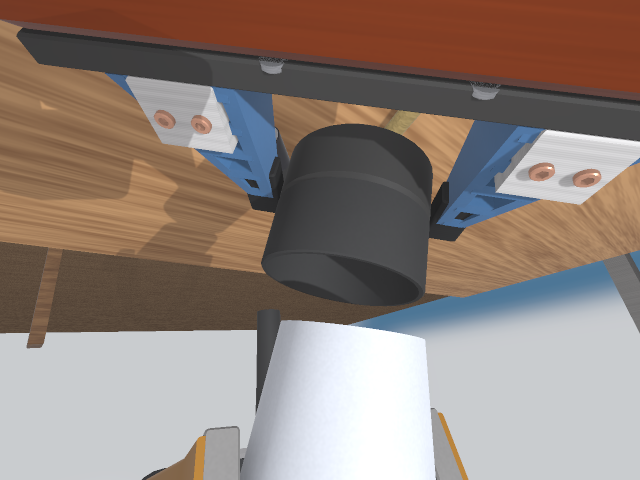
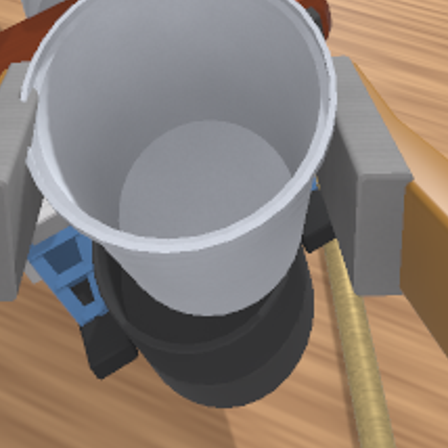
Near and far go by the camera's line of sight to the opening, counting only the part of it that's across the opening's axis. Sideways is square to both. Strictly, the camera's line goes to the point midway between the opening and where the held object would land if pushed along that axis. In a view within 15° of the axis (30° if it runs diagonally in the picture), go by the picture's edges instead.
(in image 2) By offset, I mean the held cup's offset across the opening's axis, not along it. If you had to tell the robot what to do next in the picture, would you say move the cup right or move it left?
I'd say move it left.
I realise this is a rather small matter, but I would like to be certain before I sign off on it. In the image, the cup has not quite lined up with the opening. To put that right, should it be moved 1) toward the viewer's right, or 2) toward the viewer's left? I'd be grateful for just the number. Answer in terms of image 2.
2
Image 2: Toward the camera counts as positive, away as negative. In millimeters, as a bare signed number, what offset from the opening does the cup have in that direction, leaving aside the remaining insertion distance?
3.5
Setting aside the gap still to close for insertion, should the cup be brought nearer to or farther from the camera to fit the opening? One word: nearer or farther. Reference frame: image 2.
farther
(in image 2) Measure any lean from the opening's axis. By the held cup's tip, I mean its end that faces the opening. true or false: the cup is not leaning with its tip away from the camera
false
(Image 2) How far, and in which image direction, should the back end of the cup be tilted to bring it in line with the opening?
4° to the left
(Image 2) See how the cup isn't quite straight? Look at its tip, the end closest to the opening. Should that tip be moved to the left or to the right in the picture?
Right
